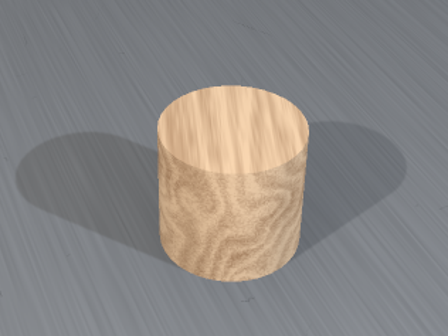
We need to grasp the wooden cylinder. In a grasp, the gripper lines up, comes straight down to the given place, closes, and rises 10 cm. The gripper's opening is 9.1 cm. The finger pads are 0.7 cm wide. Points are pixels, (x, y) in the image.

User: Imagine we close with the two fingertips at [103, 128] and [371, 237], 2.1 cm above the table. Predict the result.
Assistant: It's held firmly, and lifts cleanly.
